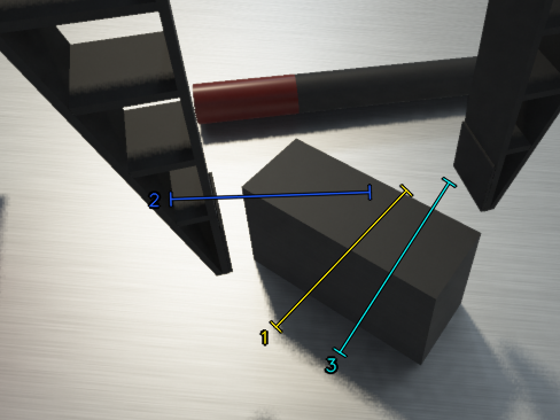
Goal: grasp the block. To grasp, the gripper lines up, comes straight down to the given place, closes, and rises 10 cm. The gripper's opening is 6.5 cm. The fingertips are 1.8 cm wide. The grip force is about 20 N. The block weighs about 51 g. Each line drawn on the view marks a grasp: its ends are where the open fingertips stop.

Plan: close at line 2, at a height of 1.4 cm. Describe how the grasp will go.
It slips out as the fingers close.
